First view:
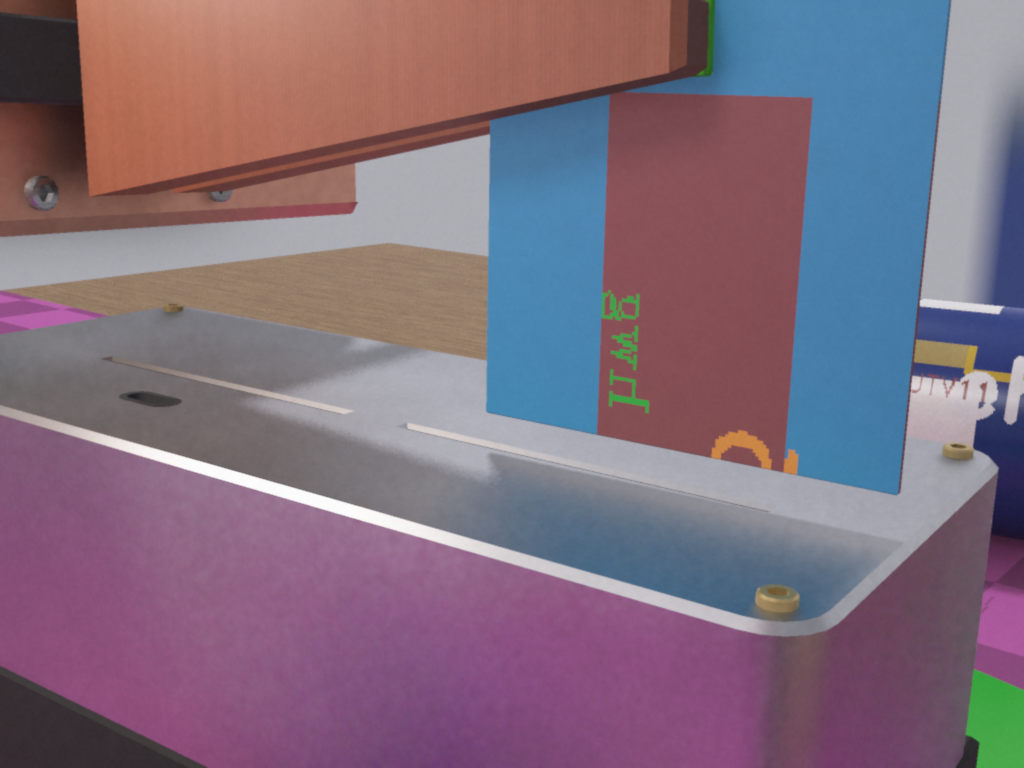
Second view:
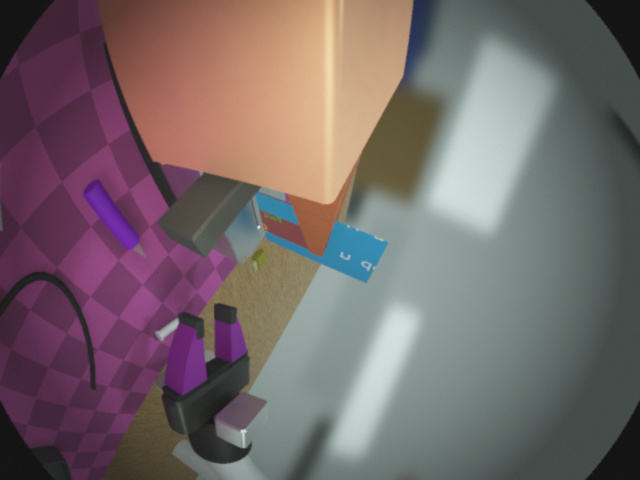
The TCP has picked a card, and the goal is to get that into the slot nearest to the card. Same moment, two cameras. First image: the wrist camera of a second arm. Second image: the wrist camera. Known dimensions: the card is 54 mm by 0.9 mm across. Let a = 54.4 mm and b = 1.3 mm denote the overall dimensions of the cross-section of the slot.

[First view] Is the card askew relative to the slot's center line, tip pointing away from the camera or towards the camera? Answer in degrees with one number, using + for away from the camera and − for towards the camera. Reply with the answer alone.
+0.6
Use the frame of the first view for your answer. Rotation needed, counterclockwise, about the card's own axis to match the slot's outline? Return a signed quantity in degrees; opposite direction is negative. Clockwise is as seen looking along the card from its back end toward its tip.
-1.7
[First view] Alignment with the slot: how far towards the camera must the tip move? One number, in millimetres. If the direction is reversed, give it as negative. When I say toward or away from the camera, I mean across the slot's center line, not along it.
-7
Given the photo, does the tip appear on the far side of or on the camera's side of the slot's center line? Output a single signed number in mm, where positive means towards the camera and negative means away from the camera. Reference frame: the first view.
+7
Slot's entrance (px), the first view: (568, 462)
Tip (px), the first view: (673, 449)
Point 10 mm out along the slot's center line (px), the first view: (571, 386)
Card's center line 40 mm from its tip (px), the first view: (691, 108)
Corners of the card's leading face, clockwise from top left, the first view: (494, 414), (498, 413), (887, 491), (884, 493)
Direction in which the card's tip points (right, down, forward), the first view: [-0.02, 0.97, 0.25]
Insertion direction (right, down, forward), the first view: [-0.02, 0.97, 0.24]
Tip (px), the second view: (261, 218)
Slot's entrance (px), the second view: (252, 201)
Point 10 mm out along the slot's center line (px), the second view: (264, 206)
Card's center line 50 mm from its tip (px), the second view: (324, 244)
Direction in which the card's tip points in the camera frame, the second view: [-0.90, -0.37, 0.21]
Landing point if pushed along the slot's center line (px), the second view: (256, 216)
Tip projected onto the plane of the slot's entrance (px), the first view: (671, 485)
